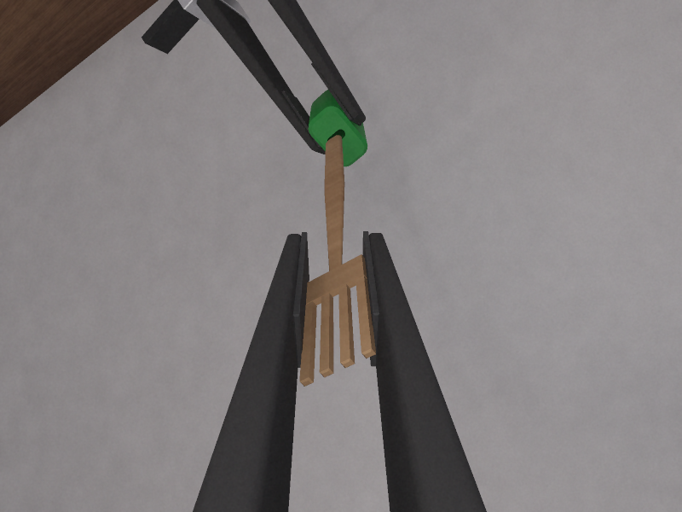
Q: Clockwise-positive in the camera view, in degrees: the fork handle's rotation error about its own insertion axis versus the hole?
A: 9°
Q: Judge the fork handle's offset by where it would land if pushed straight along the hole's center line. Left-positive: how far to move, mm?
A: -1 mm
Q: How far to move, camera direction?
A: 3 mm away from the camera.
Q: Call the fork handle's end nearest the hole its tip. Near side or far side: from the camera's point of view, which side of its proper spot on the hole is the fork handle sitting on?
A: Near side
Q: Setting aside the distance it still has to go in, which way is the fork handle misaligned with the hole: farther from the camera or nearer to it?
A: Nearer
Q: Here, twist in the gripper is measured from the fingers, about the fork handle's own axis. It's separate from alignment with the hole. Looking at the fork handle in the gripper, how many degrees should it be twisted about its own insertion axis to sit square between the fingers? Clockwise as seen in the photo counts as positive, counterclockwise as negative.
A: 31°
